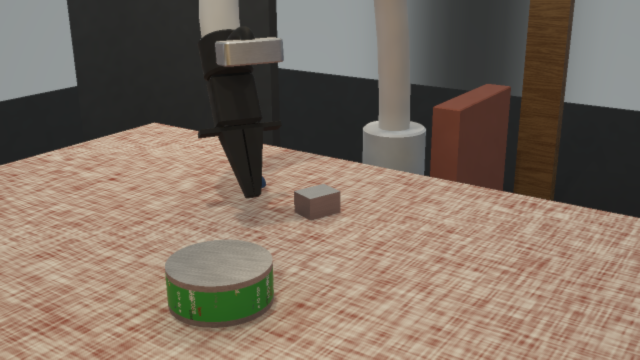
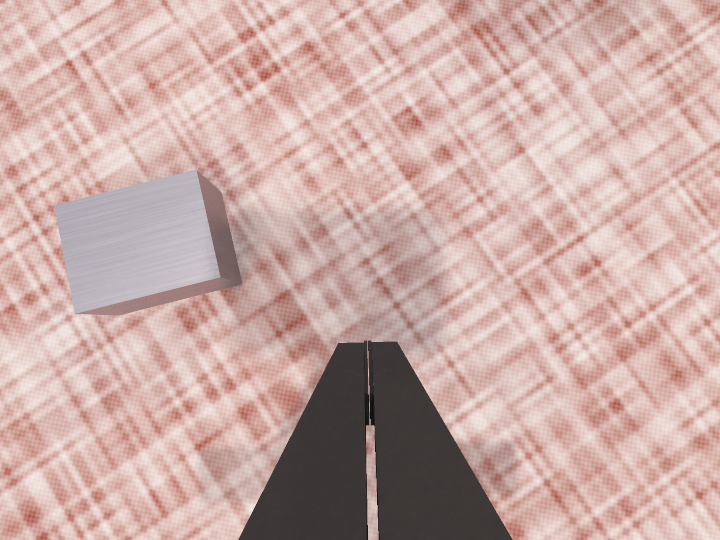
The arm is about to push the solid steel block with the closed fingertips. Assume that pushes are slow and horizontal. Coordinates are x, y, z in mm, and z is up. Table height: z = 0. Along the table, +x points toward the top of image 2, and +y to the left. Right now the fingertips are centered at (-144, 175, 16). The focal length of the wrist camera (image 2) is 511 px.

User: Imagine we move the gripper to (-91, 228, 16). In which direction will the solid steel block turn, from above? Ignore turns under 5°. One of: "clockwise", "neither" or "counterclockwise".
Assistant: counterclockwise

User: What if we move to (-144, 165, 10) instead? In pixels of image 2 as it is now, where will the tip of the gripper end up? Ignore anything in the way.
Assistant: (403, 354)

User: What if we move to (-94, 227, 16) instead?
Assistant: (183, 178)
